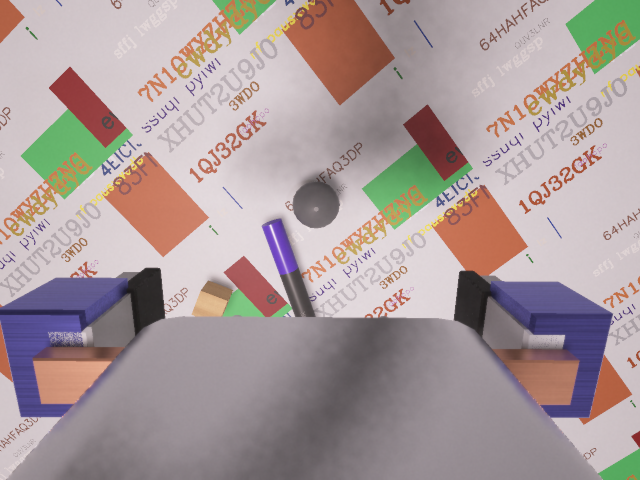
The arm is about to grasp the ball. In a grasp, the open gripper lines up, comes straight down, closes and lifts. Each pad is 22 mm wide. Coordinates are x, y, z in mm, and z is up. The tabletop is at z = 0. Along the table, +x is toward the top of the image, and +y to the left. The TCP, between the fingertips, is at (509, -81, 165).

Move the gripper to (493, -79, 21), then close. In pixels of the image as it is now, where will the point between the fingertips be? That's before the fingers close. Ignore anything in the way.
(309, 241)

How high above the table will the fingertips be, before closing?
21 mm

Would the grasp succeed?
No.
